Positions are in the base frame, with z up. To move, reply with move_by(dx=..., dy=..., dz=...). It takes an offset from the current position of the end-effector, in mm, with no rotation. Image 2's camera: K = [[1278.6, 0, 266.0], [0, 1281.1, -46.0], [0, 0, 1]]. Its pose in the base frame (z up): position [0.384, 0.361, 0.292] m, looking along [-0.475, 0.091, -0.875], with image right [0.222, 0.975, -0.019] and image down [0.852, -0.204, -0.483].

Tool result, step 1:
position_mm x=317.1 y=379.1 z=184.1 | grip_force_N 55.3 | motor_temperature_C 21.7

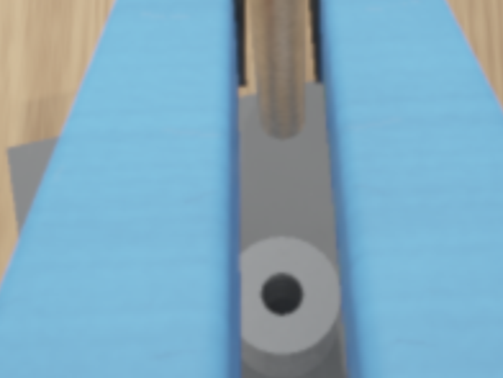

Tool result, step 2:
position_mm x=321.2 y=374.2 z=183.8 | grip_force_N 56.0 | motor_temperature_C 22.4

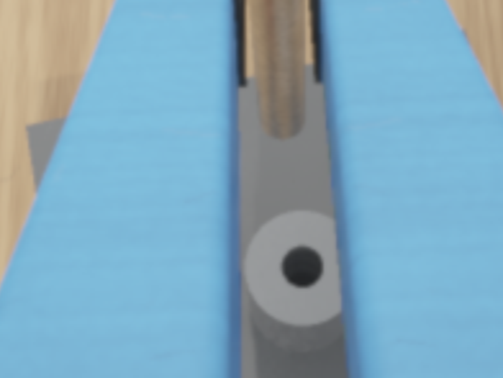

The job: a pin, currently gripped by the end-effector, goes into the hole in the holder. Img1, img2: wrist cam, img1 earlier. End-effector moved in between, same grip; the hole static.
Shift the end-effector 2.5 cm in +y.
move_by(dx=0.0, dy=25.0, dz=0.0)
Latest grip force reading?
56.0 N
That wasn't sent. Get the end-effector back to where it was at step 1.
move_by(dx=-4.1, dy=4.9, dz=0.3)
